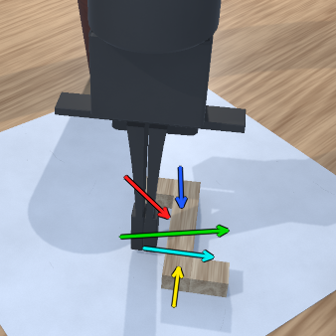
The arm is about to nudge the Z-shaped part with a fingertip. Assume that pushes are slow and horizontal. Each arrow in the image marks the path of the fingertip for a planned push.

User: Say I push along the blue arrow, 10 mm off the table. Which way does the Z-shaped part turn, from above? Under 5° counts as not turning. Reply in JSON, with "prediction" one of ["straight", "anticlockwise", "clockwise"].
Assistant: {"prediction": "straight"}
